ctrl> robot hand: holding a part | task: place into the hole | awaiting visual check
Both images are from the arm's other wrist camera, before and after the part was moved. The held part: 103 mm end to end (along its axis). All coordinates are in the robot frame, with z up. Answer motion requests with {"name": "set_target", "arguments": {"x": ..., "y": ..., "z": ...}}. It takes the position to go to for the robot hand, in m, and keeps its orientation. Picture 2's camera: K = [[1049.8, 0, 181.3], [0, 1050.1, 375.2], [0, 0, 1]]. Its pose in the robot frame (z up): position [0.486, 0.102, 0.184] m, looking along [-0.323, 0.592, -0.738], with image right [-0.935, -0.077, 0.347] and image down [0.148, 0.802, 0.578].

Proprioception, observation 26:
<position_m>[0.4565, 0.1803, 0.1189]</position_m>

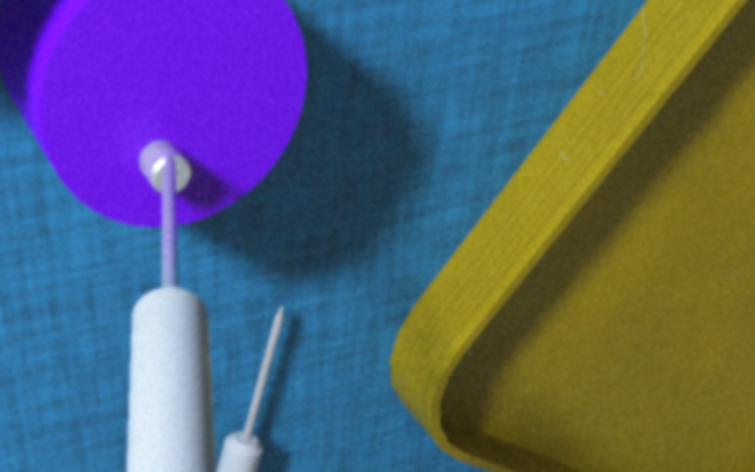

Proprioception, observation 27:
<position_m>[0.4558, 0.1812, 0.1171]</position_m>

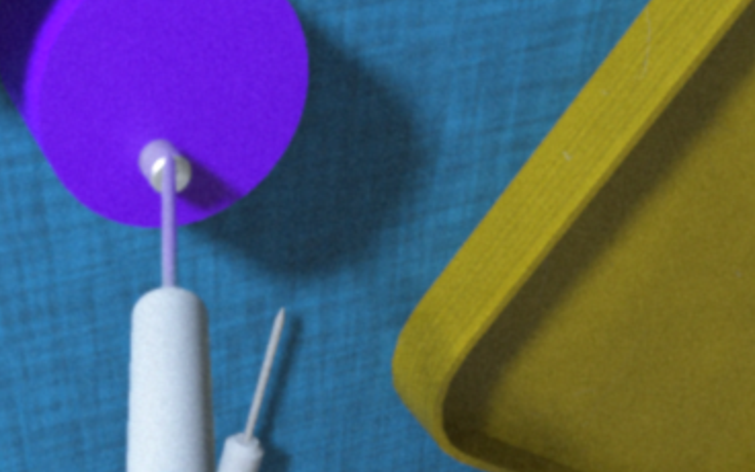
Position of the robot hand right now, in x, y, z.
[0.4558, 0.1812, 0.1171]
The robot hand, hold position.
{"name": "set_target", "arguments": {"x": 0.4558, "y": 0.1812, "z": 0.1171}}
